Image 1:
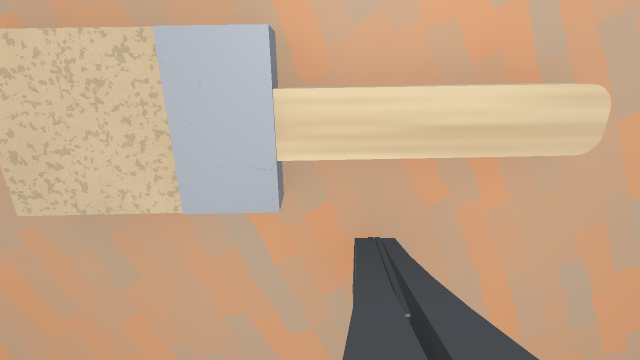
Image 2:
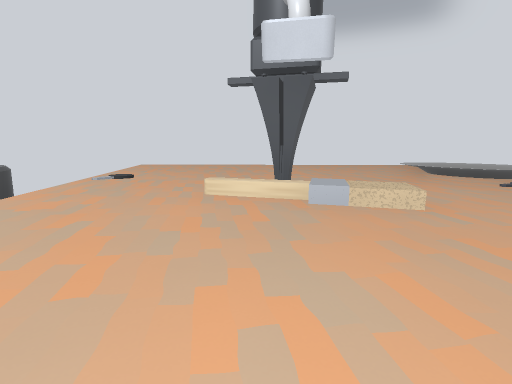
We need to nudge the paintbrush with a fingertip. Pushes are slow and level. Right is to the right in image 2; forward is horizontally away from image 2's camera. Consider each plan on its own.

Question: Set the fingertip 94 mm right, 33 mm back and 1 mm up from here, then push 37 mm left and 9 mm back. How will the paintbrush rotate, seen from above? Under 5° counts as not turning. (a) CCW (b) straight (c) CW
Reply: c

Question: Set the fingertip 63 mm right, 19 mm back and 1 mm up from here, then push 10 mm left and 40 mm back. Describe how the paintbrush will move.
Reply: It slides, and turns clockwise by about 20° (seen from above).

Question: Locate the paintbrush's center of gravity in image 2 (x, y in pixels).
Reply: (319, 190)

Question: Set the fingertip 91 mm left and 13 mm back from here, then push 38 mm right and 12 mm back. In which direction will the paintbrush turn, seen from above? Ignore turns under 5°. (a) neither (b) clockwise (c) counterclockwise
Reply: a

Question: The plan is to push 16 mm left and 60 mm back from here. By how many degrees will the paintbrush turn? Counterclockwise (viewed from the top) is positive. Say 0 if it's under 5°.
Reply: 27

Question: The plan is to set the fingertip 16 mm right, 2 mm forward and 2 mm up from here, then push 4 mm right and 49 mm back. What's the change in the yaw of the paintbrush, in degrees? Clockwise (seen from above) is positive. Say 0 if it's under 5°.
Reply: 0

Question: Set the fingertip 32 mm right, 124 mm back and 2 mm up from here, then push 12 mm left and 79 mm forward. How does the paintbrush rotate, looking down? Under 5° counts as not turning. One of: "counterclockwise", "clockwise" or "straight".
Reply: straight

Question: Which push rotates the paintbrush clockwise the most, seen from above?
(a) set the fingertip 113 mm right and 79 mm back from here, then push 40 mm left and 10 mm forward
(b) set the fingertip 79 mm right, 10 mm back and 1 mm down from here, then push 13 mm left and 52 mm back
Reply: (b)

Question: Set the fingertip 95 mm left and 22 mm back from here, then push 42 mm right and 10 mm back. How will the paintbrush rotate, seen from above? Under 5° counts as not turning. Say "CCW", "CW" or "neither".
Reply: neither
